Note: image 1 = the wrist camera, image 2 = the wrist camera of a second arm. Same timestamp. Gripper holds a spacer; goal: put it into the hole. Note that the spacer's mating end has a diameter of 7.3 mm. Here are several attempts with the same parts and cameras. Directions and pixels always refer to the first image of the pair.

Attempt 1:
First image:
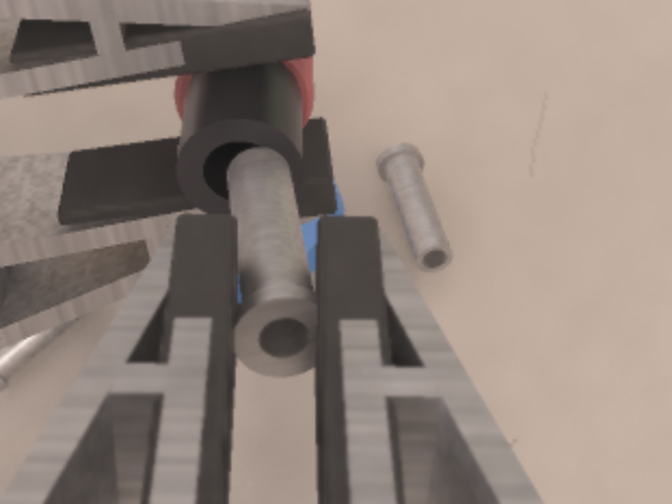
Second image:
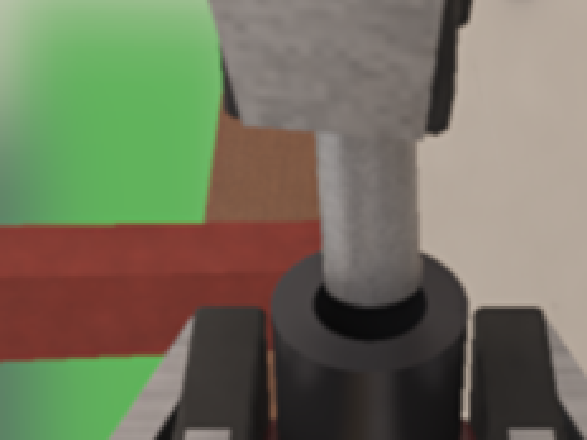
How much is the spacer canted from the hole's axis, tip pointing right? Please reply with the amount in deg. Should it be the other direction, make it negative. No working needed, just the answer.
-6

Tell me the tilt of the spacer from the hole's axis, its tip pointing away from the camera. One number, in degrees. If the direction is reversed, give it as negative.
4

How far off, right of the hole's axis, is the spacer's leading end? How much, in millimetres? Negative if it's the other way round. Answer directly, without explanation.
2.2

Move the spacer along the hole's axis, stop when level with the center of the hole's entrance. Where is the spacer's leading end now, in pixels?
[258, 171]

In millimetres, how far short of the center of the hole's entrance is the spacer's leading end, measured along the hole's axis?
0.6 mm

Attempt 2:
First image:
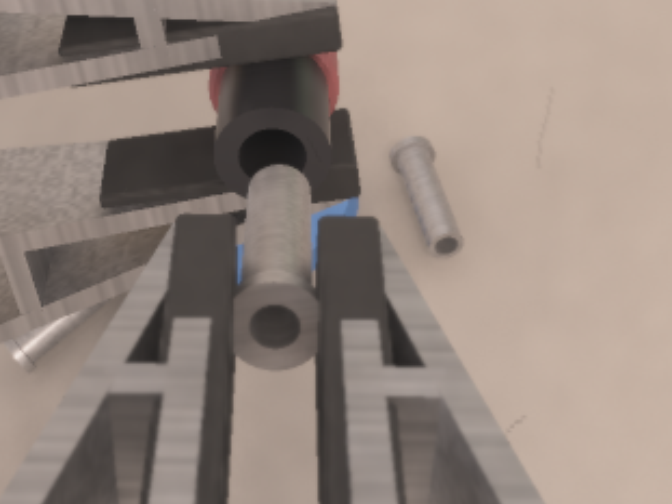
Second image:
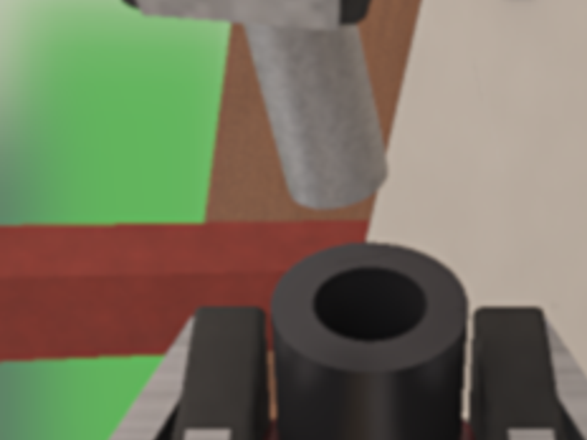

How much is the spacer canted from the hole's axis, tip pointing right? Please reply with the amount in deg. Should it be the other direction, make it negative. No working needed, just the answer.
1

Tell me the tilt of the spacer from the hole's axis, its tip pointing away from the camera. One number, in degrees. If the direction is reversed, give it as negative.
11

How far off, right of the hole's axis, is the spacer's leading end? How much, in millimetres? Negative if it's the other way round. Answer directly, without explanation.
0.9

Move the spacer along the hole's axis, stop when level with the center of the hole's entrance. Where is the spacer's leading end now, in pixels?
[279, 141]

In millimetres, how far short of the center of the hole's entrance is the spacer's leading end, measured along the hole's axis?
10.7 mm

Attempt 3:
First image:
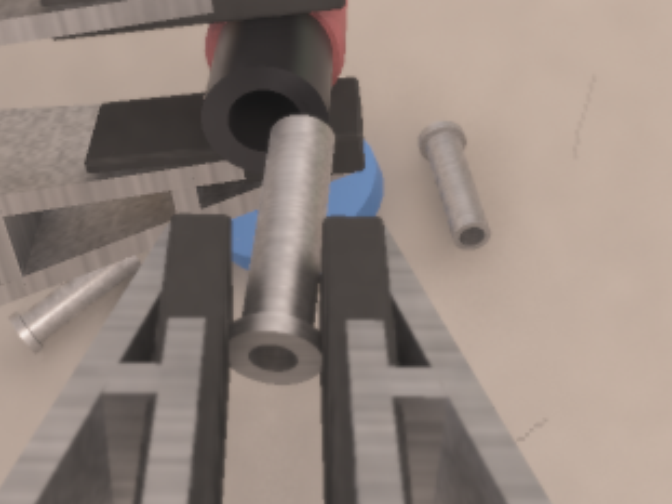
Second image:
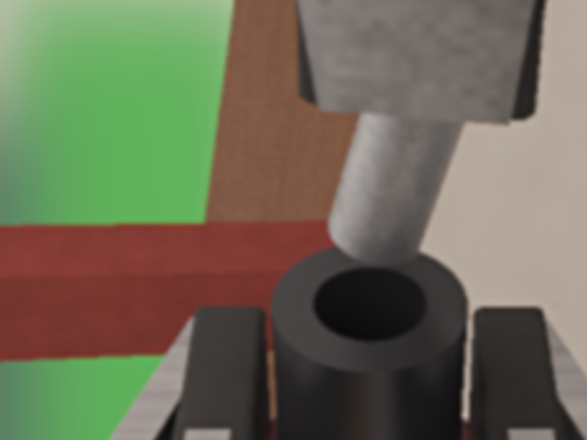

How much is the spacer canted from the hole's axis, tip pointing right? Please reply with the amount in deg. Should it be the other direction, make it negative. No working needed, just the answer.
1

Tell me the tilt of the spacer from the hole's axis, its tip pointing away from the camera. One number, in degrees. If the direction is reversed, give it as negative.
-14

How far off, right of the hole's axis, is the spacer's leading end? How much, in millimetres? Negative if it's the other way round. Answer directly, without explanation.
4.5

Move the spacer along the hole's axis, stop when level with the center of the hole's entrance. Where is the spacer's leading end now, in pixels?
[304, 121]

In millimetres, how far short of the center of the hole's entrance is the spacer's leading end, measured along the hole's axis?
3.2 mm

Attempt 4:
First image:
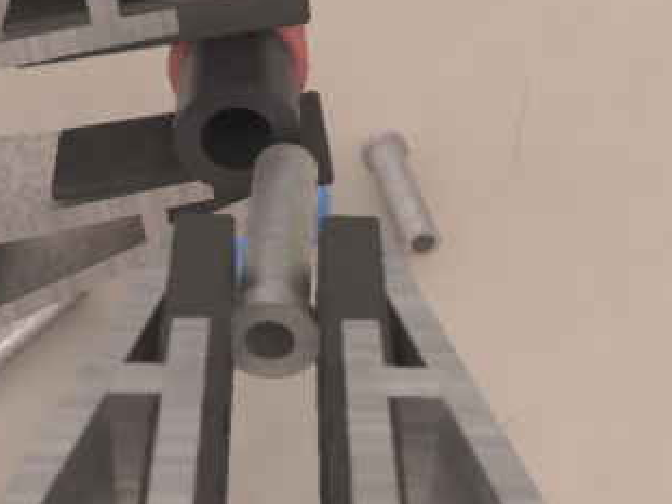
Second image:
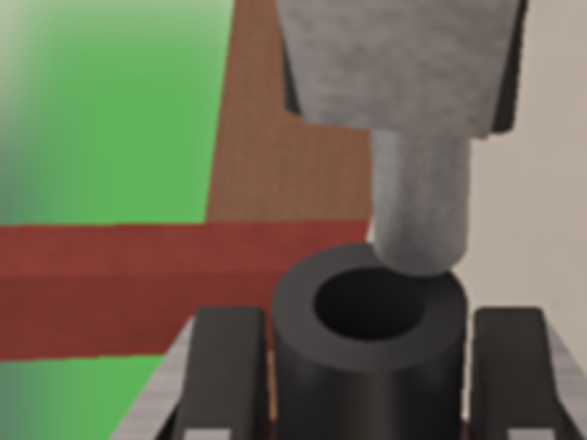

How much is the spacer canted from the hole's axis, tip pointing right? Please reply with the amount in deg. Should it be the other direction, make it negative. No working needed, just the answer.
5

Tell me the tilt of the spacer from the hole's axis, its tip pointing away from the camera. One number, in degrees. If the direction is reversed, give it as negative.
1

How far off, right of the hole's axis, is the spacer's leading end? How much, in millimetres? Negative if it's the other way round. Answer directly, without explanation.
5.5

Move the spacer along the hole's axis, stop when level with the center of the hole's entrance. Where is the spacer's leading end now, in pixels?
[285, 161]

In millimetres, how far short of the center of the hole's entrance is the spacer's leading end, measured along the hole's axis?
1.8 mm

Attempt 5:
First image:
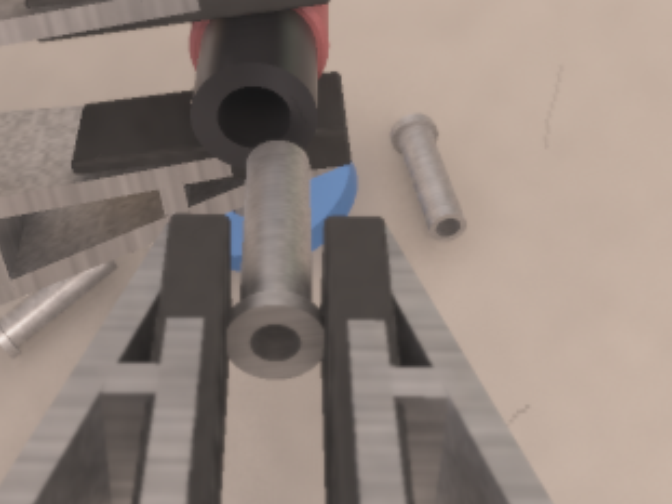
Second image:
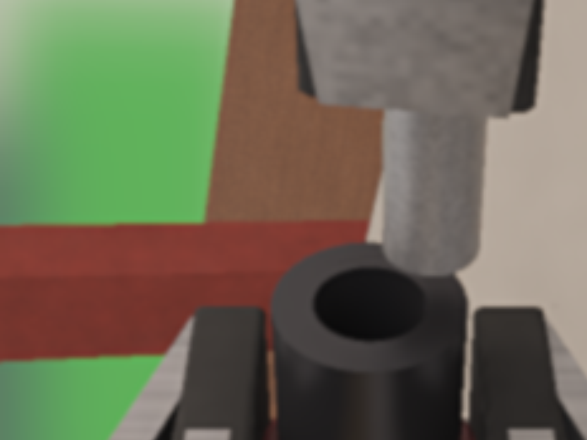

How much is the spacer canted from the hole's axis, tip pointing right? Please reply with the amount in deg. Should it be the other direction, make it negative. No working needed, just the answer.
-1

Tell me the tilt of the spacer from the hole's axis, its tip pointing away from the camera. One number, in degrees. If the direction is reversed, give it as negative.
0

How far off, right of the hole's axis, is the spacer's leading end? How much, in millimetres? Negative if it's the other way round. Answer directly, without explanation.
3.1

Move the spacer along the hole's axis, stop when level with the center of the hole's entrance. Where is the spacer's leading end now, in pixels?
[278, 147]

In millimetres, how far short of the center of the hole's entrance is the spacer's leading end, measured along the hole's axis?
3.8 mm
